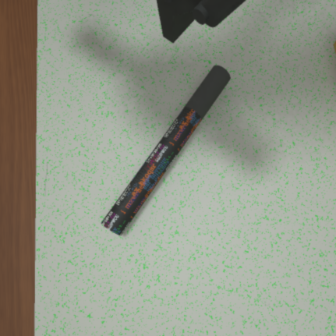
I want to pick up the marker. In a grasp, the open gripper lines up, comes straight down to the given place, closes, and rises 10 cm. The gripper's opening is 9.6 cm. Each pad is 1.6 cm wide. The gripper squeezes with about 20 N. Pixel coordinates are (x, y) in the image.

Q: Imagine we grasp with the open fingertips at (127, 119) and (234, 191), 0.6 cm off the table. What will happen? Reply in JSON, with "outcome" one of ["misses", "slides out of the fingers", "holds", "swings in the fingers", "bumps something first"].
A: {"outcome": "holds"}
